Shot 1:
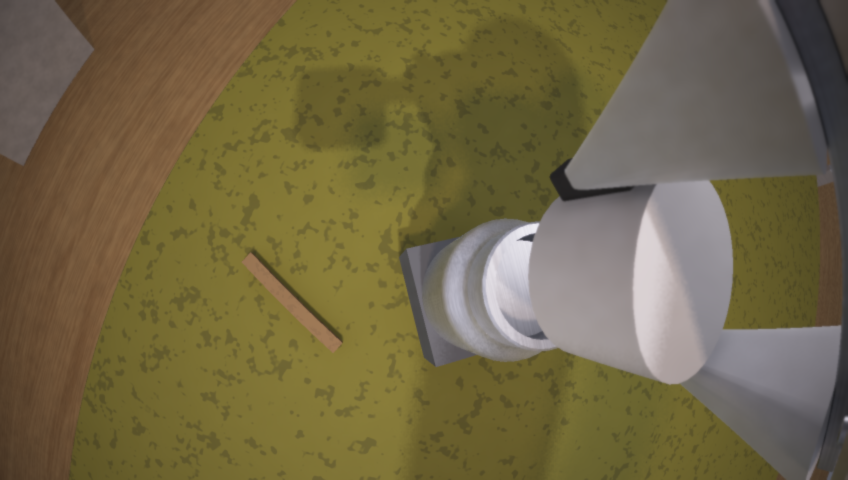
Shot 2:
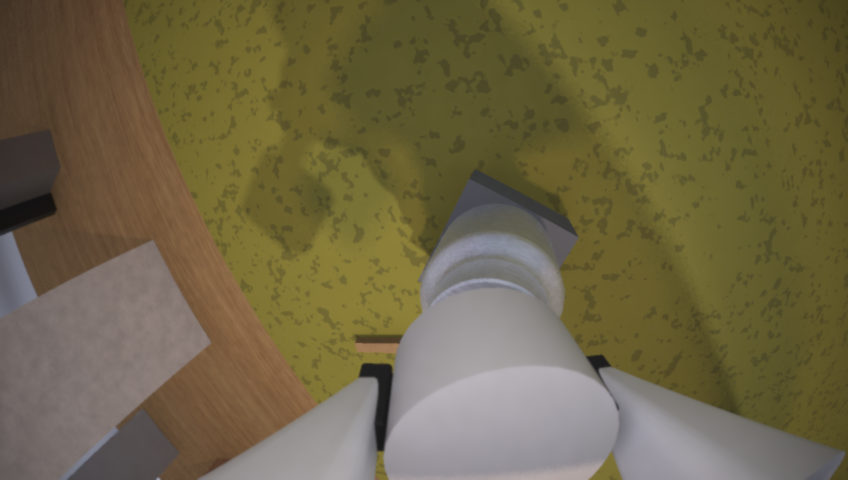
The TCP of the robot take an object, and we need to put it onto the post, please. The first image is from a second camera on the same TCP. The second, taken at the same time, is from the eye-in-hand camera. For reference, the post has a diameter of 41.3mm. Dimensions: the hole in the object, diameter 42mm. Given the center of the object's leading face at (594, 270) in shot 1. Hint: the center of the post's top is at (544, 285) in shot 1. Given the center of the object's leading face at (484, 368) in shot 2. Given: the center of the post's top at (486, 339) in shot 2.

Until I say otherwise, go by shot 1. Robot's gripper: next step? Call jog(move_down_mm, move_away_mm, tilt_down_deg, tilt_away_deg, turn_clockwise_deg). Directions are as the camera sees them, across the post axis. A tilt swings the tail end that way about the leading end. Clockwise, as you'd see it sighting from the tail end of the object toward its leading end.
jog(2.2, -4.6, -9, -9, 0)
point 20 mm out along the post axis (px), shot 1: (580, 281)
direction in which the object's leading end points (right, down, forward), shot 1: [-0.34, 0.02, 0.94]
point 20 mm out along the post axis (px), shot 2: (480, 380)
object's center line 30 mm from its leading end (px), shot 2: (505, 456)
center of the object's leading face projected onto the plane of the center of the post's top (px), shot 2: (489, 326)
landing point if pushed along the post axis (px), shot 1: (556, 277)
